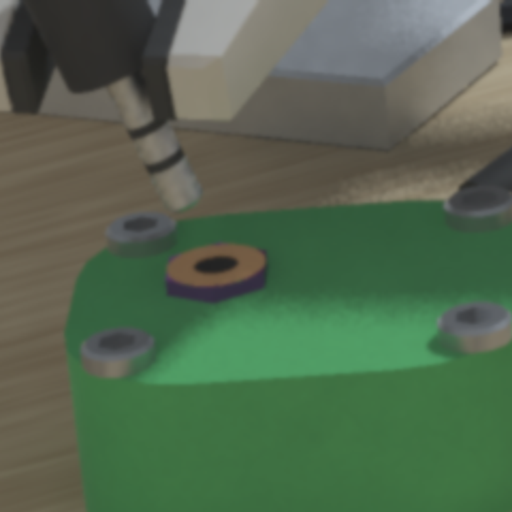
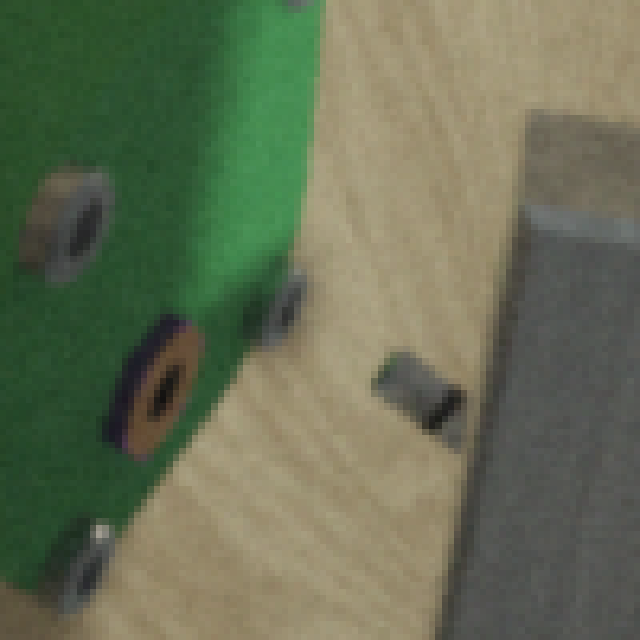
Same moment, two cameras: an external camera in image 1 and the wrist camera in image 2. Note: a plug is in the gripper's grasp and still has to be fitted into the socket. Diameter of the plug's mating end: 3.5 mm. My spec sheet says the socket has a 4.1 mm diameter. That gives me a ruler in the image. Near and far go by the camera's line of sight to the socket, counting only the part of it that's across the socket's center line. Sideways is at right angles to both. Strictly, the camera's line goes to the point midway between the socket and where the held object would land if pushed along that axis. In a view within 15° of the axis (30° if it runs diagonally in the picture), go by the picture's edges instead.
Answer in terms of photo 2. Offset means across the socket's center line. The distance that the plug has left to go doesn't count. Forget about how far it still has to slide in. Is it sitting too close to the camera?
No
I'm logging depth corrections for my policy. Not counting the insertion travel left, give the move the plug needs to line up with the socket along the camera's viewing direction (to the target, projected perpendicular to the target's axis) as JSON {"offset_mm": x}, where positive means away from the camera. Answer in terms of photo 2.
{"offset_mm": -6}
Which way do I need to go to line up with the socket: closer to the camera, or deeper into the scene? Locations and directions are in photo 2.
Closer to the camera.
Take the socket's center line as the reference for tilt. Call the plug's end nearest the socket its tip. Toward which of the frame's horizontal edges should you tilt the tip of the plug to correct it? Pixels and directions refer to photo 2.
Toward the bottom edge
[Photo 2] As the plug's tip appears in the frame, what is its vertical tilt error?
Tip tilted up
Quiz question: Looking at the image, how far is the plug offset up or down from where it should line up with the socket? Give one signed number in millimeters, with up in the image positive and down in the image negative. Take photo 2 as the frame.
+7 mm
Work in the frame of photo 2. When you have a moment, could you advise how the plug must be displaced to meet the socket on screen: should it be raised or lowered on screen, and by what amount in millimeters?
Lowered, 7 mm
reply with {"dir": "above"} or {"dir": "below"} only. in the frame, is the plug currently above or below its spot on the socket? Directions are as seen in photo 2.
{"dir": "above"}
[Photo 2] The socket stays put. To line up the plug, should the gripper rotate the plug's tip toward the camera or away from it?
Rotate the tip 15° away from the camera.
